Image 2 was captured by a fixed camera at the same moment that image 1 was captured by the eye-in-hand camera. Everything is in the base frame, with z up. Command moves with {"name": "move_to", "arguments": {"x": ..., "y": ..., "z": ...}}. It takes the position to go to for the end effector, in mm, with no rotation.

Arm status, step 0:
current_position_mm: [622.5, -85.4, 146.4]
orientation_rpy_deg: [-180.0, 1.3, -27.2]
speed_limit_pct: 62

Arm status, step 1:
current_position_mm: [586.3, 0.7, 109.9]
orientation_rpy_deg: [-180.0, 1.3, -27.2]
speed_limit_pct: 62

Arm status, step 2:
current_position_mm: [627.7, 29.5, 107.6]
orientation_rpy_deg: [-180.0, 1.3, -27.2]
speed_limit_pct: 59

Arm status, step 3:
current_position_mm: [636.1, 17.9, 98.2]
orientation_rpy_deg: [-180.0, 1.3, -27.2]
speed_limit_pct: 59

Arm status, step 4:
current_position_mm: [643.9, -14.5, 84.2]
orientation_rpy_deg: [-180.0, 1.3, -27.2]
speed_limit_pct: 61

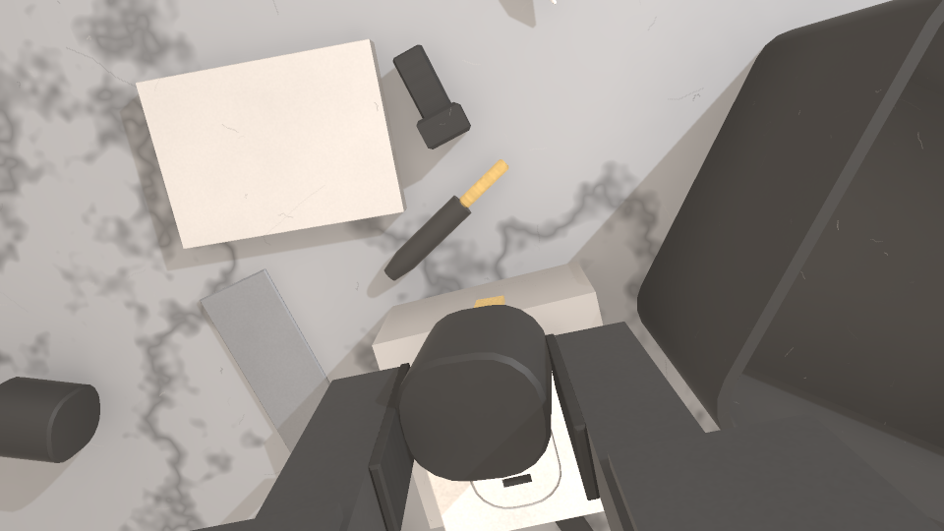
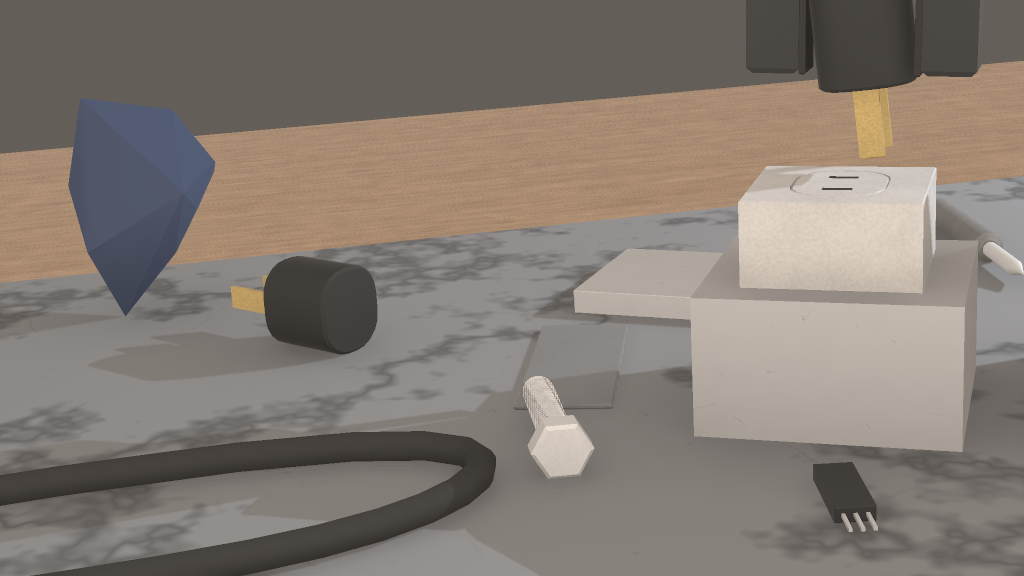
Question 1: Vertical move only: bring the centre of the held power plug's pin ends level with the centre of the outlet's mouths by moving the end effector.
{"name": "move_to", "arguments": {"x": 643.9, "y": -14.5, "z": 83.7}}

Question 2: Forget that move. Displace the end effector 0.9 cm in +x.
{"name": "move_to", "arguments": {"x": 652.9, "y": -14.5, "z": 84.2}}

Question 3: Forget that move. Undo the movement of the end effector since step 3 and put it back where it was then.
{"name": "move_to", "arguments": {"x": 636.1, "y": 17.9, "z": 98.2}}
